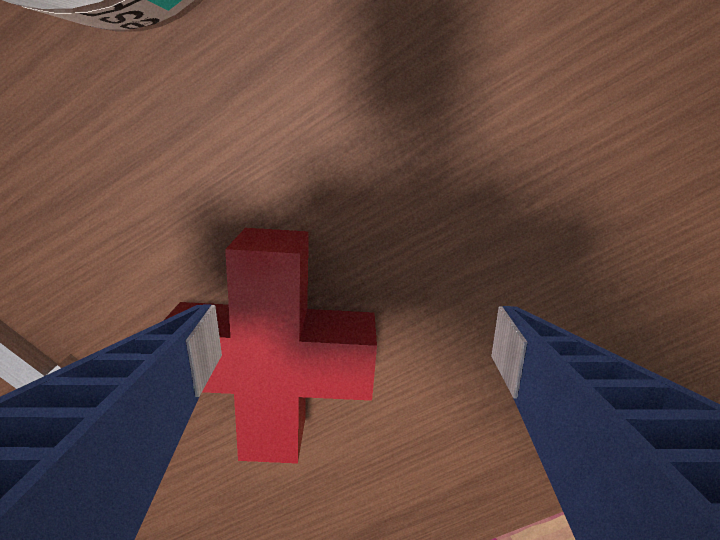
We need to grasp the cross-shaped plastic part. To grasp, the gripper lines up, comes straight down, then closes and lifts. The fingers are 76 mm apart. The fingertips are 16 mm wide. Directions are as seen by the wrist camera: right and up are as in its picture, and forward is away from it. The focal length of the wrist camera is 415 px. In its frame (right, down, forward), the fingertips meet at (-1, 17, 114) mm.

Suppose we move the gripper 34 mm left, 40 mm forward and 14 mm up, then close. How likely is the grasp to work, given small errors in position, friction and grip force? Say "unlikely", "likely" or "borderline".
likely

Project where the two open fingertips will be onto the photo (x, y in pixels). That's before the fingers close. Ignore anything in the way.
(164, 277) and (369, 278)

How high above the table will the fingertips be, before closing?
13 mm
